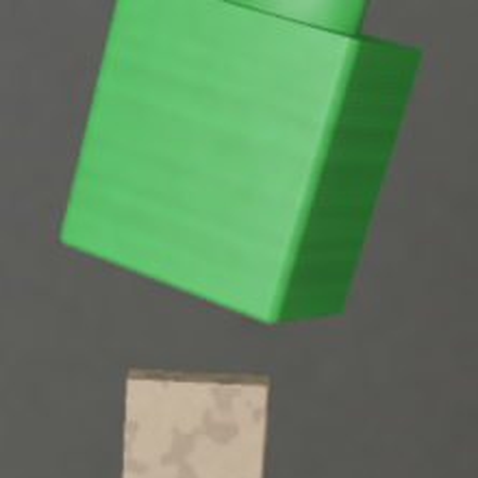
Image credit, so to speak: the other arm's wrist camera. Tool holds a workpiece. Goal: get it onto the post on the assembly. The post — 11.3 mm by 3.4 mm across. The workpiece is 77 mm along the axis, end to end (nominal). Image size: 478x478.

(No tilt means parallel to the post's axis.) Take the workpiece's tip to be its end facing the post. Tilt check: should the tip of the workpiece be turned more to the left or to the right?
right

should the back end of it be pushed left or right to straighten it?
left
